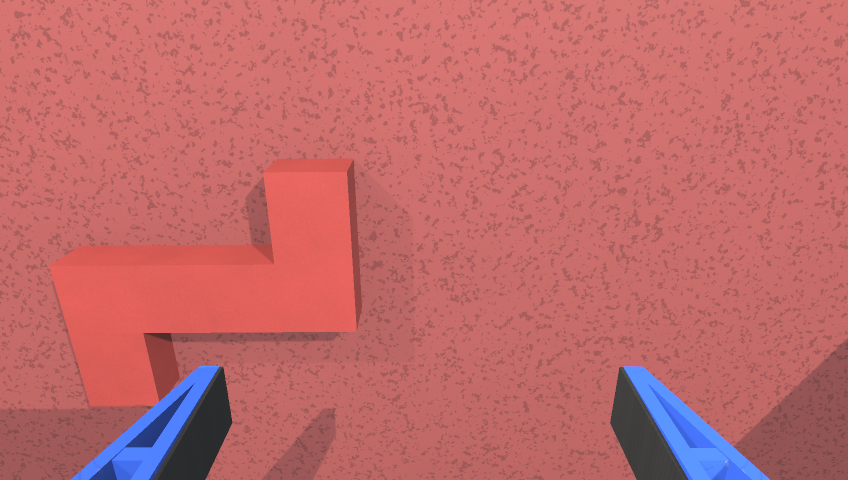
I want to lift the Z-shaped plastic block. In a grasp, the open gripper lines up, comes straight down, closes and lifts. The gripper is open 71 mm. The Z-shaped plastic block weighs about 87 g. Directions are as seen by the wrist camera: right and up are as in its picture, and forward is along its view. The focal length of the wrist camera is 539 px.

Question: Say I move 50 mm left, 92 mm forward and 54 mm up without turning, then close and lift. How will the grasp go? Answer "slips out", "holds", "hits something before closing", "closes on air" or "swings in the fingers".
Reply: holds

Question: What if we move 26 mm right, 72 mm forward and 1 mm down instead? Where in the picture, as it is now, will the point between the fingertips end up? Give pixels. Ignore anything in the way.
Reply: [504, 332]

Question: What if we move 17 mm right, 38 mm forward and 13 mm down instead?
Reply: [489, 405]
